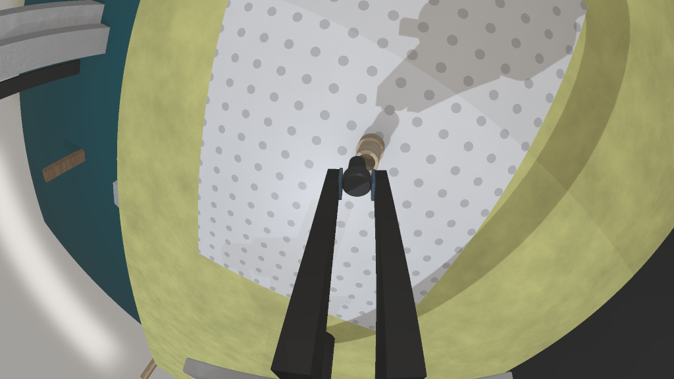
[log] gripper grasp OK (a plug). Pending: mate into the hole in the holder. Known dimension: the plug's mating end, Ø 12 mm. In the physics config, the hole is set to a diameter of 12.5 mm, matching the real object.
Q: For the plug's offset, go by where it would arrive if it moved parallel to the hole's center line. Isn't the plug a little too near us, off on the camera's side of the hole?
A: Yes

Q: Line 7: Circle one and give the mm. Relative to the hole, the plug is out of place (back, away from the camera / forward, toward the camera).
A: Forward, toward the camera, 2.4 mm

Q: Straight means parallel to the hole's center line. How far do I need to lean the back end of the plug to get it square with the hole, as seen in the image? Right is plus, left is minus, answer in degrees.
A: -11°

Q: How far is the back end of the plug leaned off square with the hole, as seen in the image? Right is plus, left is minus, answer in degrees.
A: 11°

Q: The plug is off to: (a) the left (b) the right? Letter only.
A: a

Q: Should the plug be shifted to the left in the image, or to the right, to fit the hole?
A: It should be shifted to the right.

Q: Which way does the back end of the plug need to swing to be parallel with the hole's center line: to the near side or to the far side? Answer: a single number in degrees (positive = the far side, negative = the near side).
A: -8

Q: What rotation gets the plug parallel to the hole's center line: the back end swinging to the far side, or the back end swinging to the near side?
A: Near side
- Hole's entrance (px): (366, 162)
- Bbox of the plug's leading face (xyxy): [349, 155, 365, 169]
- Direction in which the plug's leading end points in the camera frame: [0.07, -0.62, 0.78]
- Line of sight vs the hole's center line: 22°
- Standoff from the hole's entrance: 11.5 mm
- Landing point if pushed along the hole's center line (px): (359, 156)
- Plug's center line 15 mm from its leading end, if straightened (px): (353, 172)
